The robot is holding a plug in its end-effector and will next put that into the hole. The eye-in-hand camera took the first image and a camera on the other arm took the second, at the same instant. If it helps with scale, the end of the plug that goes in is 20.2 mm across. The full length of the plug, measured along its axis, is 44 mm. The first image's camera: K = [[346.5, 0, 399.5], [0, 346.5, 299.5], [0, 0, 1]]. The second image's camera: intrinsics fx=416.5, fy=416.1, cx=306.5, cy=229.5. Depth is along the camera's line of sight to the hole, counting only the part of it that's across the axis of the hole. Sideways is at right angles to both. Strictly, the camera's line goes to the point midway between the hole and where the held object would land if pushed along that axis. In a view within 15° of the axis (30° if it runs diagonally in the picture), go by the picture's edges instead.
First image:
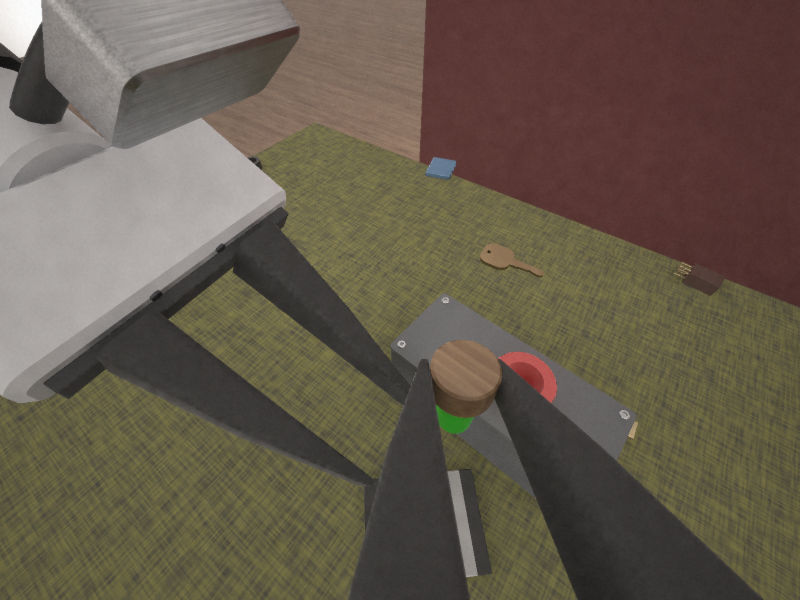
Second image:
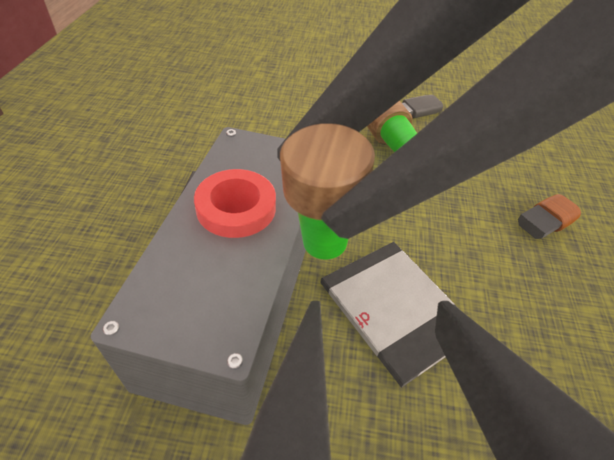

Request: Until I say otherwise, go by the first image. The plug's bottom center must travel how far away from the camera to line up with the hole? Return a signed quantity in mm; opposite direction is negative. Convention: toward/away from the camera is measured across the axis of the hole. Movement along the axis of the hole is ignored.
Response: 39

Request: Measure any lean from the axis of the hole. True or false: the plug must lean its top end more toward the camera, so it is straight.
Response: True
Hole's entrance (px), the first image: (523, 379)
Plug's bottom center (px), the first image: (453, 416)
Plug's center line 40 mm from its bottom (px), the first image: (464, 372)
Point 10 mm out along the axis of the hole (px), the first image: (529, 370)
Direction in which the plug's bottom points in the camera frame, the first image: [0.00, 0.69, 0.72]
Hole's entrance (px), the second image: (235, 195)
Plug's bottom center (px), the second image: (325, 241)
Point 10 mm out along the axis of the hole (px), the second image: (233, 177)
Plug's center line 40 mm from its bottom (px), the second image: (327, 162)
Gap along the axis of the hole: 3 mm
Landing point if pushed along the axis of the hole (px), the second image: (324, 246)
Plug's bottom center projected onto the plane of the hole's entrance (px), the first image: (452, 418)

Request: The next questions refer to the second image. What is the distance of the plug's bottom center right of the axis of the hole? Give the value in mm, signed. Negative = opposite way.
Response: 36
